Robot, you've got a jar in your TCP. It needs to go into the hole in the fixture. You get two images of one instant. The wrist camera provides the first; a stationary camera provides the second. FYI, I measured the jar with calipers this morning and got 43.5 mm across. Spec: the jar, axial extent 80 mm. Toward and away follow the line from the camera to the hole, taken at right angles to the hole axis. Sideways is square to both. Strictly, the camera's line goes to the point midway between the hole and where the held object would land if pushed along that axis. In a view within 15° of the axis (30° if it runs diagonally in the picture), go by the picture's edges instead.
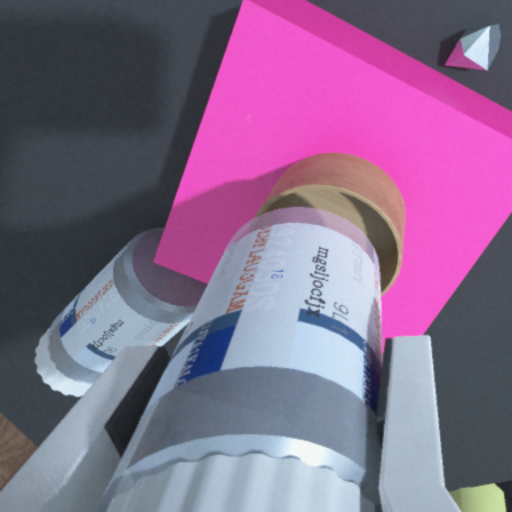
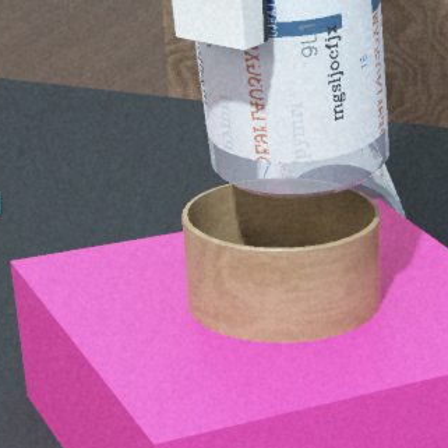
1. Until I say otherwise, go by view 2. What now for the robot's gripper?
Tilt the jar's rear end 4 deg right and 6 deg away from the camera, pivoting on its leading end. Shift the jar 5.1 mm left. Then slide it straight in.
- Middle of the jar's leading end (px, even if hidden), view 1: (303, 269)
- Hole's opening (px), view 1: (325, 253)
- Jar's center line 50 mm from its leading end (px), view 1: (269, 431)
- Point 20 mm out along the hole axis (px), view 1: (310, 296)
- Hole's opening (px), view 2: (282, 211)
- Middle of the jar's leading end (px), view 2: (301, 161)
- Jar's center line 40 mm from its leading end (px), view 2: (286, 3)
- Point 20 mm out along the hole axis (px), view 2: (279, 134)
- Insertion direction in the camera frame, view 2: [-0.05, 0.87, 0.48]
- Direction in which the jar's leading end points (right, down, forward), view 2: [0.00, 0.82, 0.58]
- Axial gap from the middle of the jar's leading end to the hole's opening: 13.3 mm
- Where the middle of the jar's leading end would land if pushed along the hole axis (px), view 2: (302, 211)
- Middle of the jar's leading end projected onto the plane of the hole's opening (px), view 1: (314, 243)
